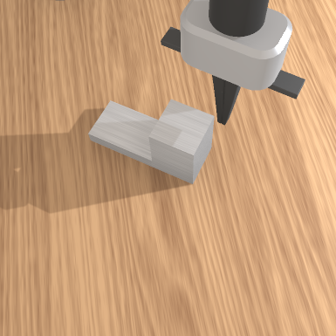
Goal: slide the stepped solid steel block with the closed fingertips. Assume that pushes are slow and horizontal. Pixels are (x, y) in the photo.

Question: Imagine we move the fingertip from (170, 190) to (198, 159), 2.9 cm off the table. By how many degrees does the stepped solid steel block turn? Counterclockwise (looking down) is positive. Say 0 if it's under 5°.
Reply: 17
